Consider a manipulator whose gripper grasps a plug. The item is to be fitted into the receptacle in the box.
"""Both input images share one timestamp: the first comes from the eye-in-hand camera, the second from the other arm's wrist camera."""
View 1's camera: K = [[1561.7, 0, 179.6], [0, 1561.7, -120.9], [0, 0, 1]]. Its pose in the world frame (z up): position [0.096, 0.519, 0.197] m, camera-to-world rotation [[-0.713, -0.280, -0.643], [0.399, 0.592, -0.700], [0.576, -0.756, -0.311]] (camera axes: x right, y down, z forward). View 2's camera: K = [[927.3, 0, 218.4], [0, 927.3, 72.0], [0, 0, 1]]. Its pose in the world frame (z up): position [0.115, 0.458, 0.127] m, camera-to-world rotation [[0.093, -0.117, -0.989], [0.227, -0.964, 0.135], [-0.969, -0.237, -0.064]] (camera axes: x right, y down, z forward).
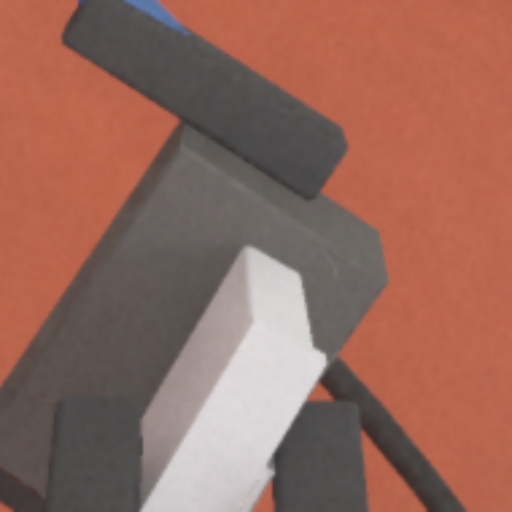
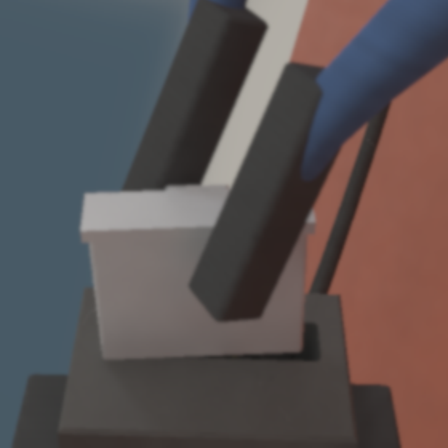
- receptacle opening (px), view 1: (195, 398)
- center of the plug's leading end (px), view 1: (204, 376)
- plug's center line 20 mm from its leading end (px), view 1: (203, 463)
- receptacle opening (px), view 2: (221, 338)
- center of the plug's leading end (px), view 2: (202, 338)
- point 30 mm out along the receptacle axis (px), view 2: (227, 182)
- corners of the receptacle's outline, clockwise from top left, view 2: (125, 316), (318, 322), (321, 361), (120, 355)
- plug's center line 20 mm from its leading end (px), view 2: (198, 235)
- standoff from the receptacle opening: 0.7 mm
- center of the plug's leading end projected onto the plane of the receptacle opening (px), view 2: (202, 341)
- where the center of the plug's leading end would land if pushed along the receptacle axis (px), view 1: (204, 373)

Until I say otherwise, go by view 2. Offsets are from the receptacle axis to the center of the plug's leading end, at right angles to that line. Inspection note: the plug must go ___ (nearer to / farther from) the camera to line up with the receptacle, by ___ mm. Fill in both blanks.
Farther from, 0.6 mm

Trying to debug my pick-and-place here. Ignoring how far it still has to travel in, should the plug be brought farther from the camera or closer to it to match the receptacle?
Farther

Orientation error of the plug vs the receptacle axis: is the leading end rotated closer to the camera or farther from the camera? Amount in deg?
closer, 2 deg

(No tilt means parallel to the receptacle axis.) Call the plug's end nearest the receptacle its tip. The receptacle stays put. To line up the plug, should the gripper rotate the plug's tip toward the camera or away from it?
Rotate the tip 2° away from the camera.

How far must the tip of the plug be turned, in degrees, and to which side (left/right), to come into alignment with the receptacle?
2 degrees, left

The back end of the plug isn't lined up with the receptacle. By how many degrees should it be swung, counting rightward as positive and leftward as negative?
+2°

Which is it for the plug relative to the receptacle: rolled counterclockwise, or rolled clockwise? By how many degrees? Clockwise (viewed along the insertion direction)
counterclockwise, 3 deg

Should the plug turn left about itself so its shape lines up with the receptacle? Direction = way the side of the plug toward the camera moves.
yes

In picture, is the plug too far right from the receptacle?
No

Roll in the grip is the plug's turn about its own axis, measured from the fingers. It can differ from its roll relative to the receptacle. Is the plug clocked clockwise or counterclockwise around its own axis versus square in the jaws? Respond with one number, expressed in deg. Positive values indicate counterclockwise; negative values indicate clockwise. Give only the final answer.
-30

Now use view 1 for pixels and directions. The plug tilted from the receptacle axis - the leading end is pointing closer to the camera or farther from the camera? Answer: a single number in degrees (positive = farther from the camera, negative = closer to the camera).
1

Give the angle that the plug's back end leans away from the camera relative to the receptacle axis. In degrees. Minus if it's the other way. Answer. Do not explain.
-1
